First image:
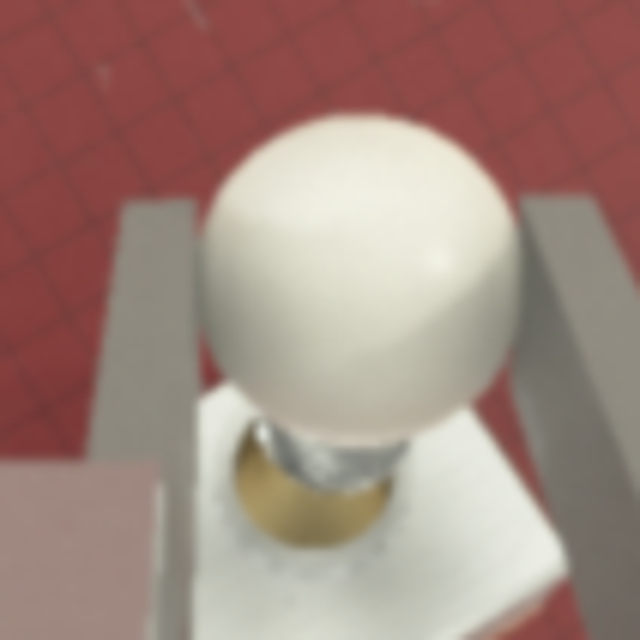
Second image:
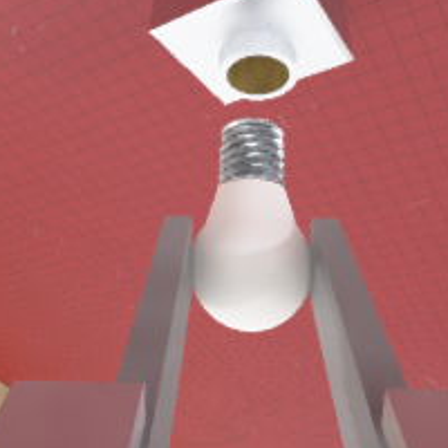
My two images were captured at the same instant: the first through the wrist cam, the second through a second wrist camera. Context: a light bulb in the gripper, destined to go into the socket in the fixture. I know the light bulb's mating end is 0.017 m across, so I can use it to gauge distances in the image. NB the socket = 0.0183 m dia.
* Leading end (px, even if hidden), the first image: [336, 418]
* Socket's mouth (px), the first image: [313, 469]
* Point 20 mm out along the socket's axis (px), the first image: [320, 427]
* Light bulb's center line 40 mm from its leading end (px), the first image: [362, 259]
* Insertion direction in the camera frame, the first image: [-0.01, 0.32, 0.95]
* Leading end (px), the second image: [252, 131]
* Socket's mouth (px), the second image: [257, 76]
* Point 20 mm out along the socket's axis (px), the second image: [259, 135]
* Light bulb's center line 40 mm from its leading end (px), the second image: [250, 286]
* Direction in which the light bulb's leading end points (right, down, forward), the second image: [0.04, -0.87, 0.48]
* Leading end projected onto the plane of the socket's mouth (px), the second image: [251, 79]
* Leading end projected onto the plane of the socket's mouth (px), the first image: [329, 457]
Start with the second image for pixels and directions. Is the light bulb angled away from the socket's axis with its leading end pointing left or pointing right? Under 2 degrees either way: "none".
none
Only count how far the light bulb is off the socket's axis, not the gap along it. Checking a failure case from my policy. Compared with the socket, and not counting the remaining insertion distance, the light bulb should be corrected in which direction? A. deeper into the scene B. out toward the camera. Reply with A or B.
B
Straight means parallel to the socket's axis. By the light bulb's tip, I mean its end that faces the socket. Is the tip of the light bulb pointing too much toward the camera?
Yes
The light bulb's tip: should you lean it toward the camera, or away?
away
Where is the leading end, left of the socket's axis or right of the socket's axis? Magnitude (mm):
Left, 1.8 mm
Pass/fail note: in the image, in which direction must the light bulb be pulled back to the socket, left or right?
Right
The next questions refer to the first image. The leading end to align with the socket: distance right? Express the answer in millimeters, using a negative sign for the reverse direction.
-1.7
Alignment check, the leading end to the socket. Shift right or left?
Left
